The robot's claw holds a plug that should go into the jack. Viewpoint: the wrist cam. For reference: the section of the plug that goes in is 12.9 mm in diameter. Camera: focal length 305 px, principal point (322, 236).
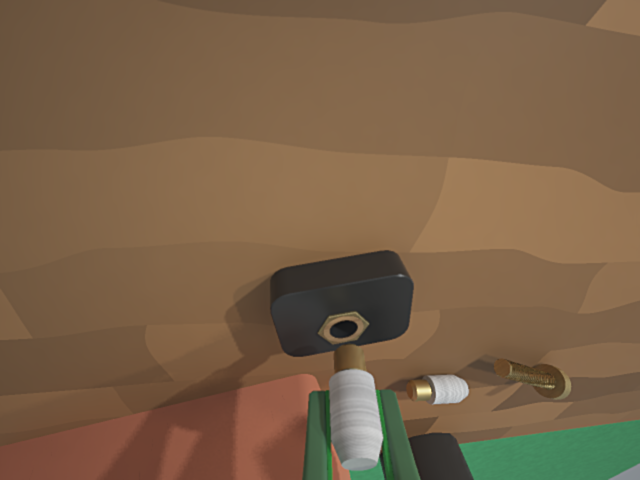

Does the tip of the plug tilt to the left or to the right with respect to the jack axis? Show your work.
Tip at (348, 349)
30 mm back along its center line: (355, 426)
If it were straight, that would be at (366, 425)
The difference has a component of 10.6 px to the left
At about 2.86 px/mm, that's 10.6 / 2.86 = 3.7 mm
Its back end leans asin(3.7 / 30) = 7° that way, so its tip points to the right
=> right
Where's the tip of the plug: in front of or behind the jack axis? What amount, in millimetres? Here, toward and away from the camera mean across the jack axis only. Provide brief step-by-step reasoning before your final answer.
Tip at (348, 349), jack at (343, 329)
Gap along the axis ≈ 9.8 mm
Pushed straight in, it lands at (343, 330)
Its miss has a component of 1.3 px away from the viewer
Scale that way ≈ 1.32 px/mm
Offset = 1.3 / 1.32 = 1.0 mm
=> behind, 1.0 mm
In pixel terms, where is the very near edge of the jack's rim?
(341, 320)
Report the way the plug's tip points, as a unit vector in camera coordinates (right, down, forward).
[-0.02, -0.59, 0.81]
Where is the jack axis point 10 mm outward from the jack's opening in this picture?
(348, 349)
